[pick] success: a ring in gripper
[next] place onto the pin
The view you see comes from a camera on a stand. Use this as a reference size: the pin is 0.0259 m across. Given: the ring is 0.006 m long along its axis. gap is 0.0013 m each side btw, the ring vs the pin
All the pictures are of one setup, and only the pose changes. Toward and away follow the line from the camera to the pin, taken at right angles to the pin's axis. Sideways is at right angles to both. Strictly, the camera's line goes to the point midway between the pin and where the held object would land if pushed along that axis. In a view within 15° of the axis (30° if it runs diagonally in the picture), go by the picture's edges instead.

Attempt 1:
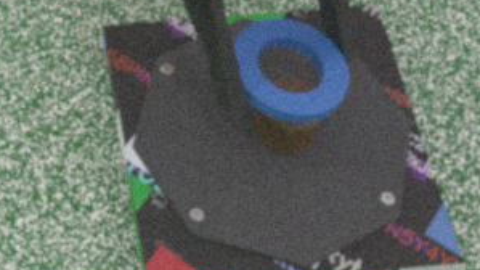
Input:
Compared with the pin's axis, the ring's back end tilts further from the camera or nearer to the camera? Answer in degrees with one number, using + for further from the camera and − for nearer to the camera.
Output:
6
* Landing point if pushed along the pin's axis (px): [284, 82]

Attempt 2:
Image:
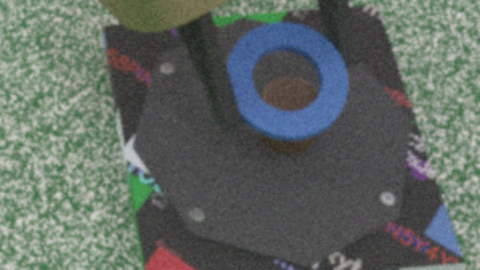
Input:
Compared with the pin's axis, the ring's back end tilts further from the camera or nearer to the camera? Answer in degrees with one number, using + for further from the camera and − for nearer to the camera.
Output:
-13
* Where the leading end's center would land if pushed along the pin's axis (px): [280, 99]

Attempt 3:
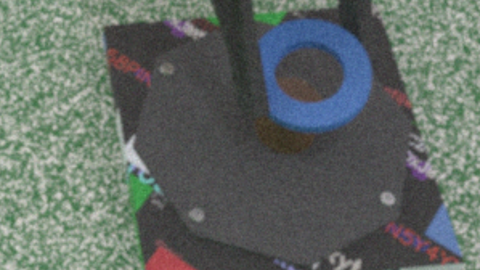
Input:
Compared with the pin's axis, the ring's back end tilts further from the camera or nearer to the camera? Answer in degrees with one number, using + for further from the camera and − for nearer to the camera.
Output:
-9
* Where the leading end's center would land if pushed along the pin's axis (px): [303, 95]
